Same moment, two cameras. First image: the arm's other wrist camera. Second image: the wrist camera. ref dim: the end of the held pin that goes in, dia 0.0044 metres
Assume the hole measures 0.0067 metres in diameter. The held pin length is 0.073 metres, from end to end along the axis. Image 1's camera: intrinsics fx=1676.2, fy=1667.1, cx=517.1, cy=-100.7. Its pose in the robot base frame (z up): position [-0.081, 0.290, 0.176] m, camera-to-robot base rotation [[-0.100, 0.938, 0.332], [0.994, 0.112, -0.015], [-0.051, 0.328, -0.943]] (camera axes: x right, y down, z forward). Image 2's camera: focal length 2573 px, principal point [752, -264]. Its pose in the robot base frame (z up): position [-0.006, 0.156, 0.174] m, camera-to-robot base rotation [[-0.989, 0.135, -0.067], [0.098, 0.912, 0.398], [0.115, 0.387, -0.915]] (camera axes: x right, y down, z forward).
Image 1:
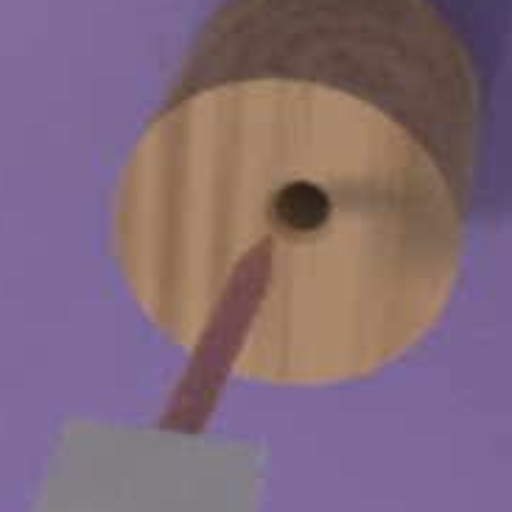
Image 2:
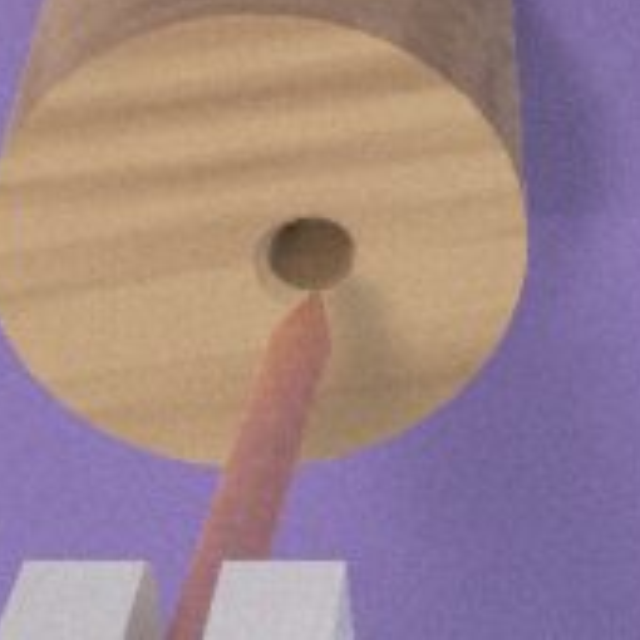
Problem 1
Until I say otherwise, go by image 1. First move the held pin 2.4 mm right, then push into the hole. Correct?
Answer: No. Tilt the held pin's tail end 3° right and 8° to the near side, pivoting on its tip. Then make that move, and guide it straight in.
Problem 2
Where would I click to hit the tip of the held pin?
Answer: [270, 235]
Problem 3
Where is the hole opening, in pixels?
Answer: [301, 211]
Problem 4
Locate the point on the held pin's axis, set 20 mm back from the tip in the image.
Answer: [214, 355]
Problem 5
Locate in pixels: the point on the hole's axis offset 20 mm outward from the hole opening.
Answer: [268, 307]
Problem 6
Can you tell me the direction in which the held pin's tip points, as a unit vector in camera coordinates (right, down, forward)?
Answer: [0.15, -0.42, 0.89]
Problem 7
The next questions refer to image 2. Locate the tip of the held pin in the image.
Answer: [316, 294]
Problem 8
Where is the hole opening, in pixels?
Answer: [311, 262]
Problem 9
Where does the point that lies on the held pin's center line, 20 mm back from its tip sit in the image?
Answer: [264, 455]
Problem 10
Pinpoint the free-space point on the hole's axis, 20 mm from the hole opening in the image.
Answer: [299, 429]
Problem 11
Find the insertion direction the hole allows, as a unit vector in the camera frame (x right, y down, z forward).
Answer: [-0.12, -0.39, 0.91]
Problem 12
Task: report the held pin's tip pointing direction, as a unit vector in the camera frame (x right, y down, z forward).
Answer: [0.01, -0.32, 0.95]
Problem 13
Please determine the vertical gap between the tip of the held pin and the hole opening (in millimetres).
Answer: 7.6 mm
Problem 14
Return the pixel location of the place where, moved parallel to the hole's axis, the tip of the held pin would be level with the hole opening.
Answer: [320, 235]
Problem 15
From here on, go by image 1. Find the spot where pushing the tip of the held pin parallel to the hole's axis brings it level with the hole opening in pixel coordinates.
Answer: [283, 200]
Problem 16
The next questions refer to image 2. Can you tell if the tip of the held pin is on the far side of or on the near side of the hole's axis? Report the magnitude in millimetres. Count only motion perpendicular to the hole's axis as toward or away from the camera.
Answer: Near side, 2.4 mm
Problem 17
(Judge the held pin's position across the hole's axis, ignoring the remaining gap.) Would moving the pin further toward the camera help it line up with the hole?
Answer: No
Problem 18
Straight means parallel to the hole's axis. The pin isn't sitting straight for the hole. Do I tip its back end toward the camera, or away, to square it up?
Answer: Away
